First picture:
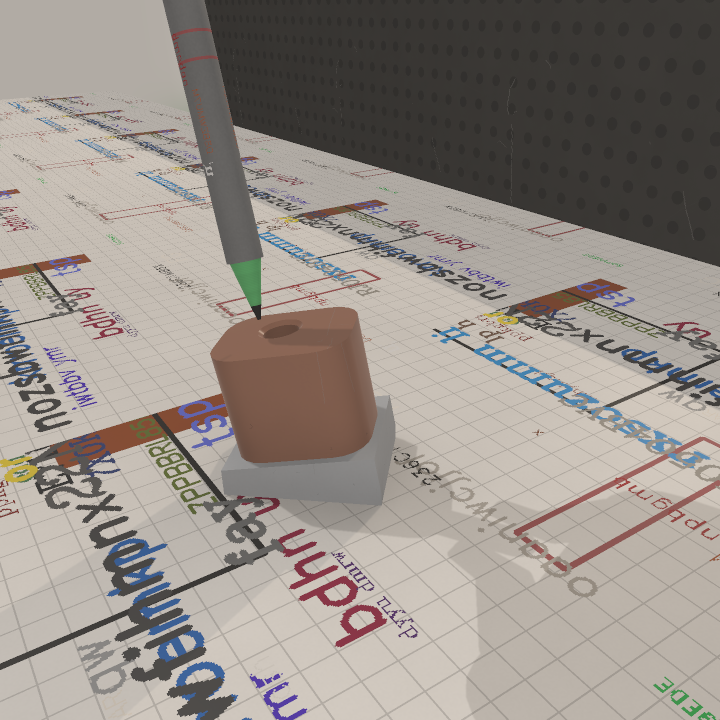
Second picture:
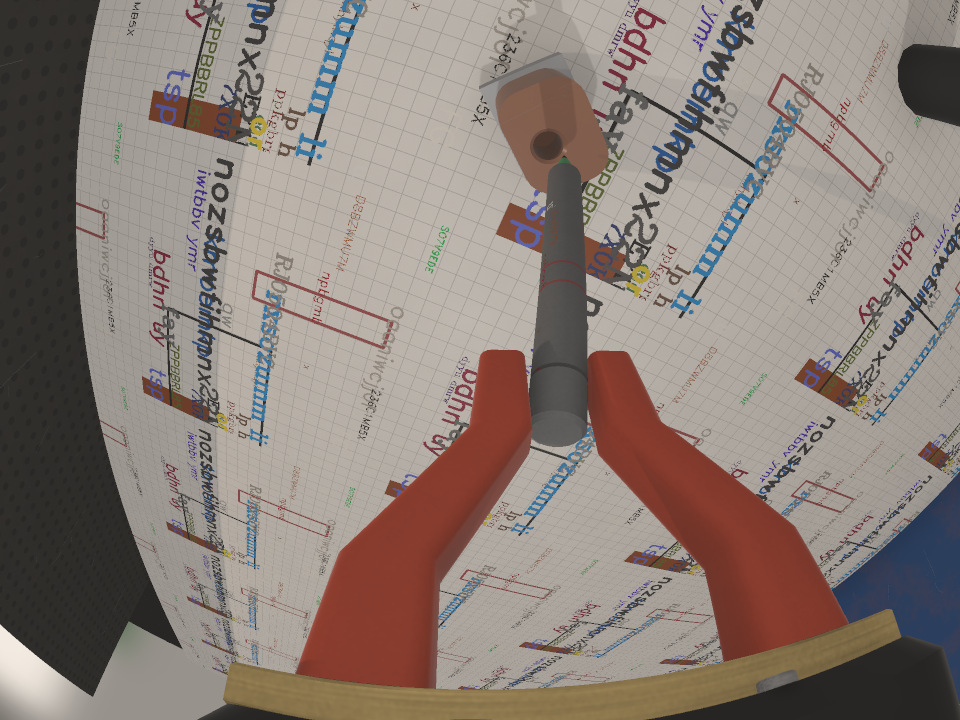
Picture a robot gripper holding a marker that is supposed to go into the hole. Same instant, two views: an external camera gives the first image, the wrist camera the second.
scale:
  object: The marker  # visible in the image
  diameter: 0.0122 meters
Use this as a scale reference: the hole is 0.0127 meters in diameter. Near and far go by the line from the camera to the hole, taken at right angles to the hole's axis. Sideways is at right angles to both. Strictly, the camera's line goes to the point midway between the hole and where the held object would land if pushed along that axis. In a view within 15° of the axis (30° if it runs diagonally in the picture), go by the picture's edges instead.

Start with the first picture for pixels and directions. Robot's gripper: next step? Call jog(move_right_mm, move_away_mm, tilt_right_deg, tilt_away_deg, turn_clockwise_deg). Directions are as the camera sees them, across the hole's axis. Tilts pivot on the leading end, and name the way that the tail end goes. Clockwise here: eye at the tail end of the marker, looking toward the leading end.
jog(6.0, 2.0, -1, -11, 0)
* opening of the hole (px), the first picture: (280, 328)
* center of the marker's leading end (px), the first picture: (259, 319)
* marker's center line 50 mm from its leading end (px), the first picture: (222, 166)
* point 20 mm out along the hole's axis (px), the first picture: (266, 272)
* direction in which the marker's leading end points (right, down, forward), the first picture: [0.20, 0.95, 0.22]
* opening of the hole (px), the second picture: (548, 146)
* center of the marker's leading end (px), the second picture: (564, 156)
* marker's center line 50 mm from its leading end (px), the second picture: (564, 218)
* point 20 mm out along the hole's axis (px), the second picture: (556, 160)
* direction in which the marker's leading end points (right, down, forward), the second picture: [0.15, -0.74, 0.66]
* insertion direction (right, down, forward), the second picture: [0.00, -0.65, 0.76]
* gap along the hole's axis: 5.7 mm
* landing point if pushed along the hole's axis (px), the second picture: (562, 153)
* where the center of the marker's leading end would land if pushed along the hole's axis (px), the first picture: (263, 335)
